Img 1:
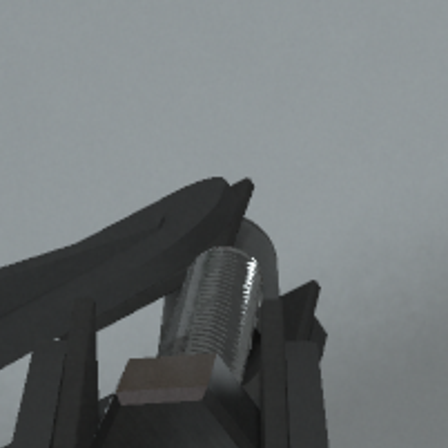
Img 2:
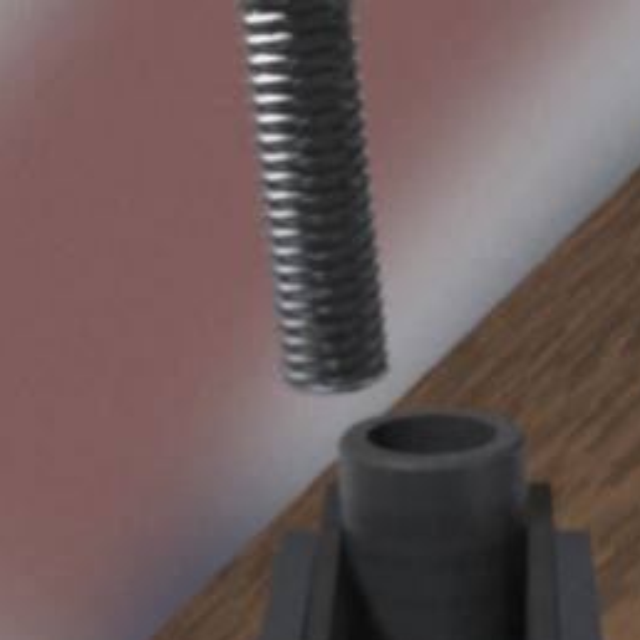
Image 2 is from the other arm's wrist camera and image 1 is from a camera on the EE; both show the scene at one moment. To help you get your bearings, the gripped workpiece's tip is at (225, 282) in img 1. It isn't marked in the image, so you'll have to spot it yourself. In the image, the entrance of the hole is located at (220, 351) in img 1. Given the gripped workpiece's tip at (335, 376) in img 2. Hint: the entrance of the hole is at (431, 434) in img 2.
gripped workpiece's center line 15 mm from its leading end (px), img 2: (313, 167)
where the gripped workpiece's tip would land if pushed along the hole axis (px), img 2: (337, 414)
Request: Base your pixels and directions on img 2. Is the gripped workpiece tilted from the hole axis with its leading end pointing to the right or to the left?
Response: right
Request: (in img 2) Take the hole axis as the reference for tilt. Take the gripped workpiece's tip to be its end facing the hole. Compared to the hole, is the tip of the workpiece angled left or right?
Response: Right.
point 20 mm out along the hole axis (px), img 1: (218, 429)
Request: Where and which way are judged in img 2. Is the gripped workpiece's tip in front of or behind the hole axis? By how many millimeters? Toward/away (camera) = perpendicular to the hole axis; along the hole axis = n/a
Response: 5.4 mm behind
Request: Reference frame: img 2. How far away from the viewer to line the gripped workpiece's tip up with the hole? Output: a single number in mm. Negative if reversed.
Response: -5.4
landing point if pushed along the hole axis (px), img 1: (225, 273)
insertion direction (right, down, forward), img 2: [0.02, 0.92, 0.38]
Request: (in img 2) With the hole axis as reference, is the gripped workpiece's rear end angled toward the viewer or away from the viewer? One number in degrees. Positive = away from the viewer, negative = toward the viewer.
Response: -4
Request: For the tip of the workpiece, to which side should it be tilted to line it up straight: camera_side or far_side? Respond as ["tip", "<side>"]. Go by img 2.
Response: ["tip", "camera_side"]
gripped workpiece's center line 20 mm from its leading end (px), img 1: (203, 355)
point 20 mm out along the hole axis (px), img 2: (422, 140)
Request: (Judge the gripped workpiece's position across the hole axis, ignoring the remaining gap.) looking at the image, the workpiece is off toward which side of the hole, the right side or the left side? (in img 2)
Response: the left side
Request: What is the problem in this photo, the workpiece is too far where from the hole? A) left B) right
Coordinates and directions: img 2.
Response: A
